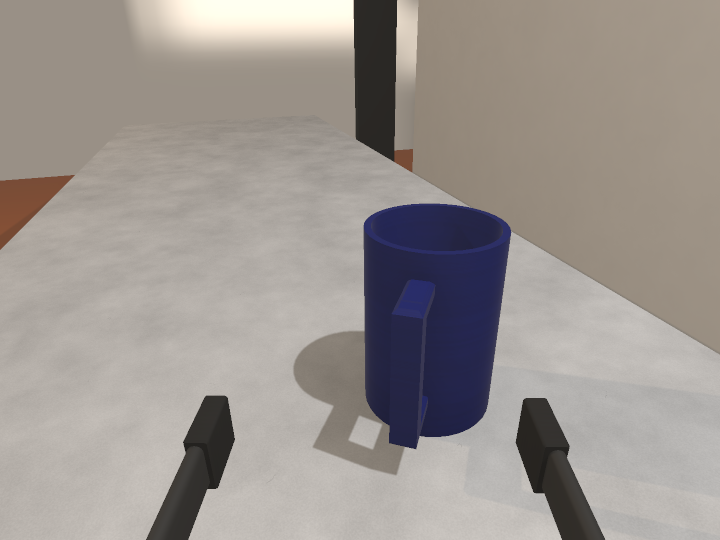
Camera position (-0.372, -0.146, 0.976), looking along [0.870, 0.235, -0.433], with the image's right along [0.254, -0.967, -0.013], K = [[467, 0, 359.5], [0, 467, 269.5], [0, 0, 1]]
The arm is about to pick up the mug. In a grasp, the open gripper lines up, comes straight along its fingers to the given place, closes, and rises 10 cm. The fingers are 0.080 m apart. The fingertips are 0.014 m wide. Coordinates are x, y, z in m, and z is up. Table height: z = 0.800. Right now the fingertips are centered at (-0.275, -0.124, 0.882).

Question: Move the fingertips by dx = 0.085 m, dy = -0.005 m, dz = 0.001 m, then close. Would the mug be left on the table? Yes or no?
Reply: No
